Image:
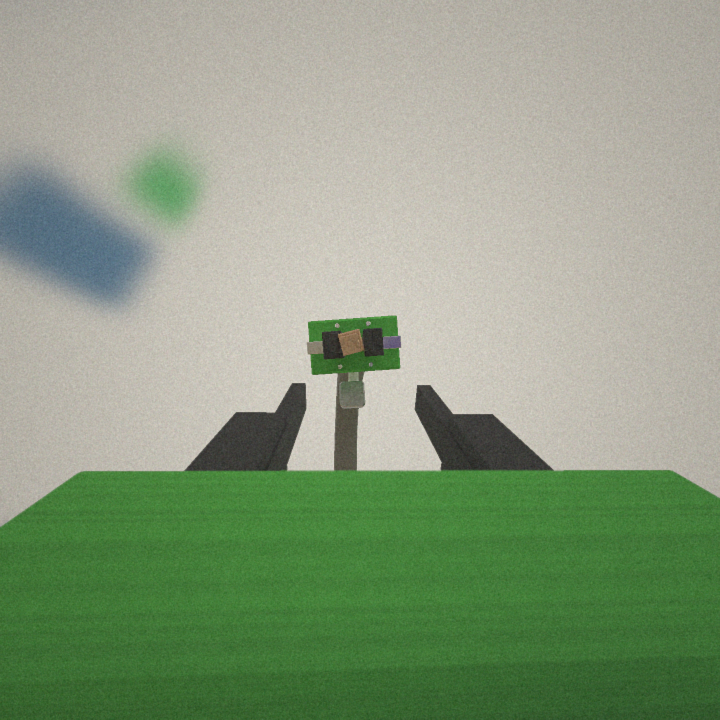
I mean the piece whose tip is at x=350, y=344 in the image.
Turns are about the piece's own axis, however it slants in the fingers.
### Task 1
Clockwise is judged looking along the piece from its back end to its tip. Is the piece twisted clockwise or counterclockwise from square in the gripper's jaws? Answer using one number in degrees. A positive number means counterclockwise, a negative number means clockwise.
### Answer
-11
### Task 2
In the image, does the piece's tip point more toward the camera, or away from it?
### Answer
toward
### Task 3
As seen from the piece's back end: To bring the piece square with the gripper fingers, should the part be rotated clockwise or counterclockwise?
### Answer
counterclockwise
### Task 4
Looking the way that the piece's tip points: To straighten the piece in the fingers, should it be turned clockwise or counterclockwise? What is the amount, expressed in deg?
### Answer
11 degrees counterclockwise
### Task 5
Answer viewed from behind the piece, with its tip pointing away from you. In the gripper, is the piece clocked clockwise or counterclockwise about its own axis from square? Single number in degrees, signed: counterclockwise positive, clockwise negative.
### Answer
-11
